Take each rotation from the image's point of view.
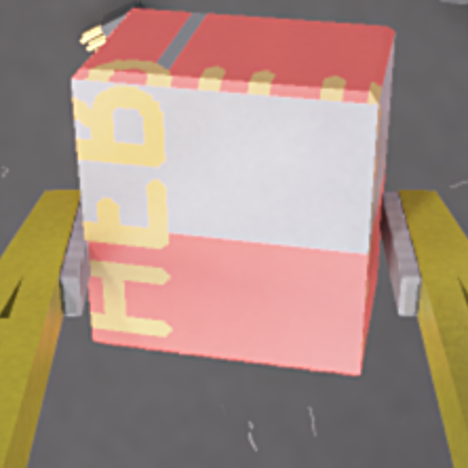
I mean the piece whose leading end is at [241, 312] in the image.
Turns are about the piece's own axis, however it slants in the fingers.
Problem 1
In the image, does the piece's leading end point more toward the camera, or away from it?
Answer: Away

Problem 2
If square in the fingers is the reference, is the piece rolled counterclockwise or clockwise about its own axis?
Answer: Clockwise

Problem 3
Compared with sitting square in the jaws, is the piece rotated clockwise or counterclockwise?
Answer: Clockwise
